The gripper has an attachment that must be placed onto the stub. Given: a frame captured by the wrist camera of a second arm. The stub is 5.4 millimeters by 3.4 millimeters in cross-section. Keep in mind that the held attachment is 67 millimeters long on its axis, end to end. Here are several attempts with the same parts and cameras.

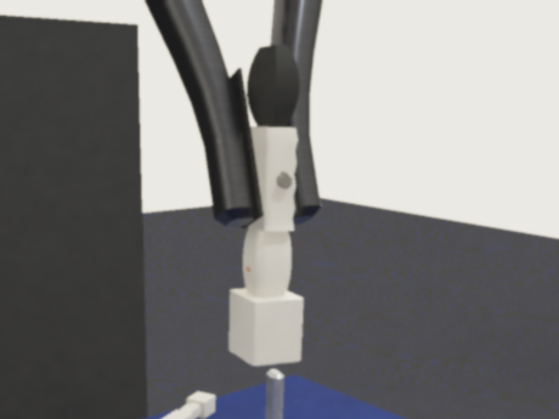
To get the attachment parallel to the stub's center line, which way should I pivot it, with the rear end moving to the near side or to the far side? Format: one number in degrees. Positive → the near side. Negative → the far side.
3

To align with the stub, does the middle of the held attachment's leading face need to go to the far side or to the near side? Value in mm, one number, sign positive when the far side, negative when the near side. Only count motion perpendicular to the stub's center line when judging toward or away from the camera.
8.8

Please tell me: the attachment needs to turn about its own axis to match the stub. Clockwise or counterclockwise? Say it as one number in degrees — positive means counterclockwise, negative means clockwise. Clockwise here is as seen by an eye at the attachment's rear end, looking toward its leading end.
-1

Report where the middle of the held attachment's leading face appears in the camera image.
(264, 356)

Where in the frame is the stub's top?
(275, 371)

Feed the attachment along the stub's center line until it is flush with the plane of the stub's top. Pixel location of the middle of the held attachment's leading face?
(263, 384)

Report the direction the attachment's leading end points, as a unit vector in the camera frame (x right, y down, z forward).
[-0.03, 0.96, 0.29]

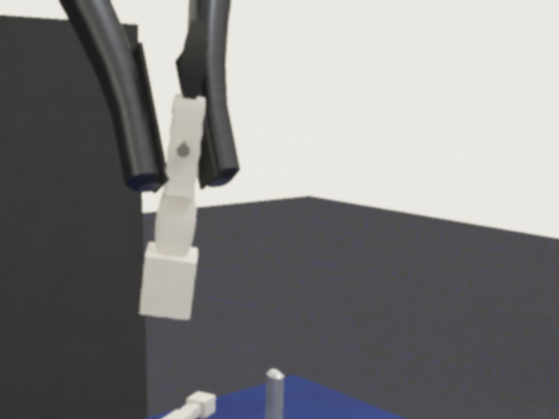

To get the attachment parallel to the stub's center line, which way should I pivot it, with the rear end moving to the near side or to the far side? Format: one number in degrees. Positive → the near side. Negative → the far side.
-3

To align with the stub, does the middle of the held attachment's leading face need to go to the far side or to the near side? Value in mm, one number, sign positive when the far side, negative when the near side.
-11.0

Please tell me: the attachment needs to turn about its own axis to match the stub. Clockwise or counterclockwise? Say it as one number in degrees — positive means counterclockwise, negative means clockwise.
20

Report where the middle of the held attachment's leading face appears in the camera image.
(165, 308)

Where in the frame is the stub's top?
(275, 371)

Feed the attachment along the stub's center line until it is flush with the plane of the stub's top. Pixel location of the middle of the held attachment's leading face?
(166, 356)

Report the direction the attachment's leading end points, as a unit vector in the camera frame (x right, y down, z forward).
[-0.15, 0.92, 0.37]

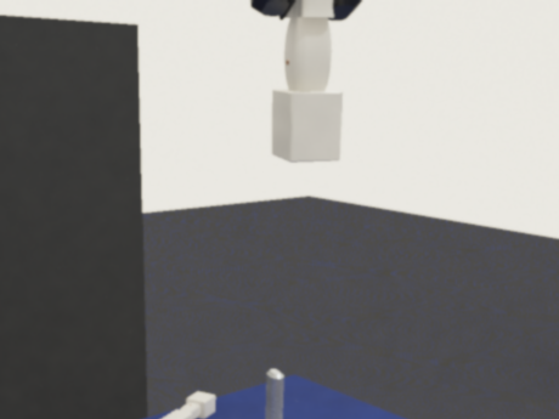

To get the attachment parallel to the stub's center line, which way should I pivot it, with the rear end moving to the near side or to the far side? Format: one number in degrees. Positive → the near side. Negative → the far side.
-2

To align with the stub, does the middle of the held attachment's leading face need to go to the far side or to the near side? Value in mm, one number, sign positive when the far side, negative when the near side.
-5.7

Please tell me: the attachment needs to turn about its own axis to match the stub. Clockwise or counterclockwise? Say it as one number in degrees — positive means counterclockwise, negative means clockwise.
7

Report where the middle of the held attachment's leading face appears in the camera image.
(305, 157)

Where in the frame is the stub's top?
(275, 371)

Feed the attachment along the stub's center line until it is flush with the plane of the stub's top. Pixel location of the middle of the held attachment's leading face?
(296, 364)

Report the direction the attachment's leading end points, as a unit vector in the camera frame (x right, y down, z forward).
[-0.01, 0.93, 0.37]

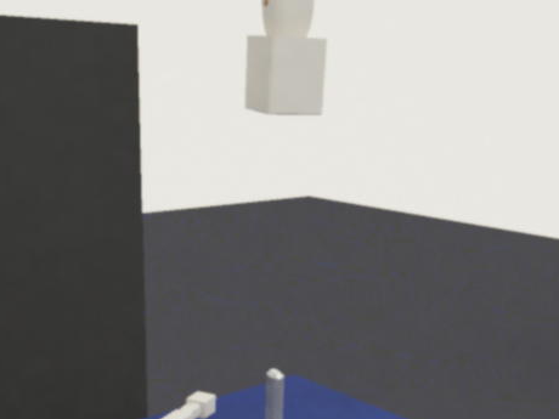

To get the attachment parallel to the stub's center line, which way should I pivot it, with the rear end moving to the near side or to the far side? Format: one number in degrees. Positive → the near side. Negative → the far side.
-2

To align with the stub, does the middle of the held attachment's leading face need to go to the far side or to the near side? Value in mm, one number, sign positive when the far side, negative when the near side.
9.5

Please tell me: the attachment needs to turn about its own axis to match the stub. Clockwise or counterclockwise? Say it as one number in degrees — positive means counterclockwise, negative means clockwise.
3

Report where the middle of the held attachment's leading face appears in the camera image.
(282, 112)

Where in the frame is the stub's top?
(275, 371)

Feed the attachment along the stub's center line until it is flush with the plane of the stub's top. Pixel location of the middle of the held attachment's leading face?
(273, 385)

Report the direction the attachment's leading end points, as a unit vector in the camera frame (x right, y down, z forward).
[-0.04, 0.93, 0.37]
